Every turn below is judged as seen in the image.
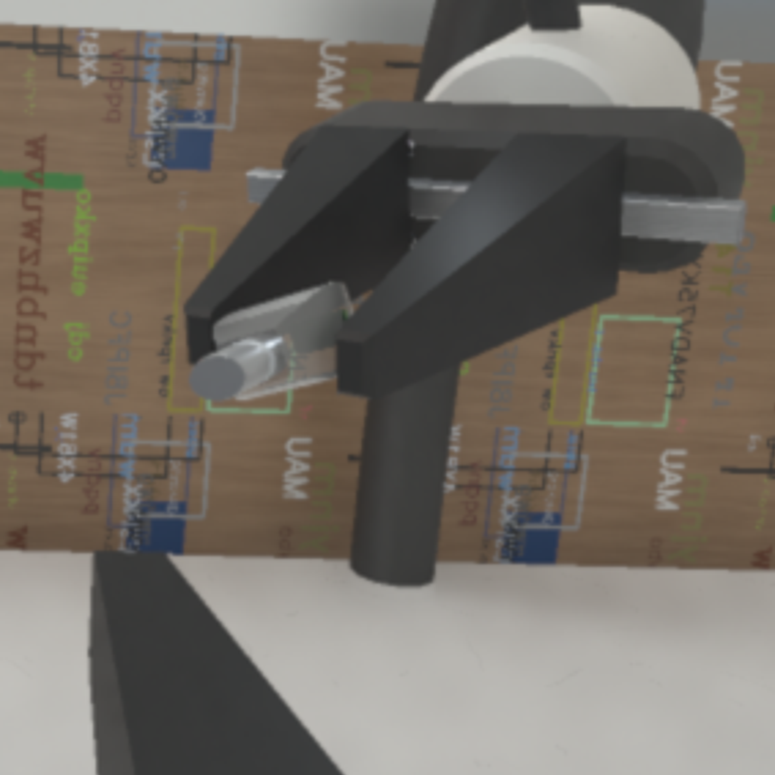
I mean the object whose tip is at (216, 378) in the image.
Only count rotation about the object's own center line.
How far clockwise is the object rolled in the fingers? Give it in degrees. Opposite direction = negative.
-23
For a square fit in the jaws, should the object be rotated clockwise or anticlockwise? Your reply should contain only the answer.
Clockwise
